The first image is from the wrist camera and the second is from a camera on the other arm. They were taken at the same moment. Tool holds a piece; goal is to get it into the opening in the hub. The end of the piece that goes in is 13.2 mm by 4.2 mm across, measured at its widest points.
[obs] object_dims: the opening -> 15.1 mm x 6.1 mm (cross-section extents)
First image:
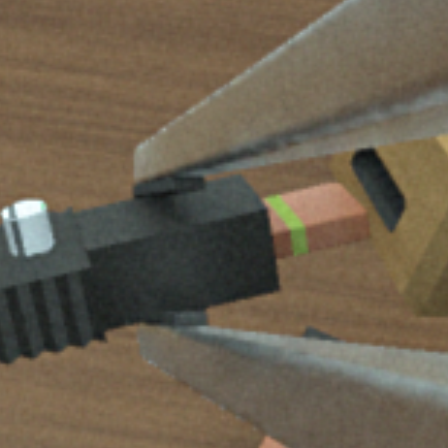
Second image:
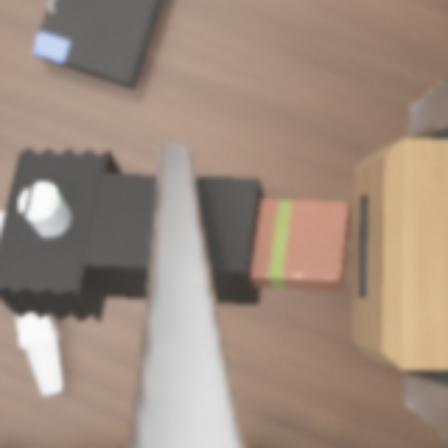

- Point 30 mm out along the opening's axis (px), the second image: (156, 243)
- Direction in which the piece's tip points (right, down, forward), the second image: [0.98, 0.05, -0.18]
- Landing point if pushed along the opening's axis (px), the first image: (364, 208)

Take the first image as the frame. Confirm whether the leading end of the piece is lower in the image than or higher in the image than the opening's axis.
Lower

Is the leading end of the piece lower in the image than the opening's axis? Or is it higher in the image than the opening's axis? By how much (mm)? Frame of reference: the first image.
Lower, 3.6 mm
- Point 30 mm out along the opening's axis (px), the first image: (169, 185)
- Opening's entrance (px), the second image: (363, 246)

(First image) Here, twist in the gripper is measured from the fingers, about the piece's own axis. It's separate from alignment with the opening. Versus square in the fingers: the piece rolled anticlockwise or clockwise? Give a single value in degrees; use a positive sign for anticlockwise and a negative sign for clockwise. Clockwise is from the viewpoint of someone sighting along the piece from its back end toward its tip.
-22
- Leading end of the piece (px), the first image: (353, 208)

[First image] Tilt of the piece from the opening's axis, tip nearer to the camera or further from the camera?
Nearer
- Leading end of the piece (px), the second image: (345, 246)
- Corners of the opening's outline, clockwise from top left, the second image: (359, 196), (368, 193), (366, 298), (358, 297)
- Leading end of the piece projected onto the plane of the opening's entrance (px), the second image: (356, 246)
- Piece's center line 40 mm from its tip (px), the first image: (73, 273)
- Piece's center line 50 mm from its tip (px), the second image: (32, 233)

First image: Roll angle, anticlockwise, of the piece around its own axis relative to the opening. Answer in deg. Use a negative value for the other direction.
25
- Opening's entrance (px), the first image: (377, 182)

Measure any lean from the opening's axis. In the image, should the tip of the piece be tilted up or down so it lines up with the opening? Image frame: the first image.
down

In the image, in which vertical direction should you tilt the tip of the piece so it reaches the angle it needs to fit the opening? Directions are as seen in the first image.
Down
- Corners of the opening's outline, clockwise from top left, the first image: (363, 130), (408, 202), (391, 236), (349, 164)

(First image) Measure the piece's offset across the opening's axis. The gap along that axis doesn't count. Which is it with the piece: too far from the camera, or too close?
Too far from the camera, 3.4 mm.

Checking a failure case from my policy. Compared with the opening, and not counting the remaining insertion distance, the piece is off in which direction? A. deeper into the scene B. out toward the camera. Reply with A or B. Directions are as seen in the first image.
A
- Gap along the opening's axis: 1.7 mm
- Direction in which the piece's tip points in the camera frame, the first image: [0.97, -0.23, -0.05]

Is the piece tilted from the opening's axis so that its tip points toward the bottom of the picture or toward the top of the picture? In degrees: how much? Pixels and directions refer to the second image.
Down, 1°

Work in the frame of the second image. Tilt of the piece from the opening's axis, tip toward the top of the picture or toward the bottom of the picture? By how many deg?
Down, 1°

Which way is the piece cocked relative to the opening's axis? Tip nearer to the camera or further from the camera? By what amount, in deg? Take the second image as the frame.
Nearer, 18°

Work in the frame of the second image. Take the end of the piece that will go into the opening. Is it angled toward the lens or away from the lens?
Toward the lens
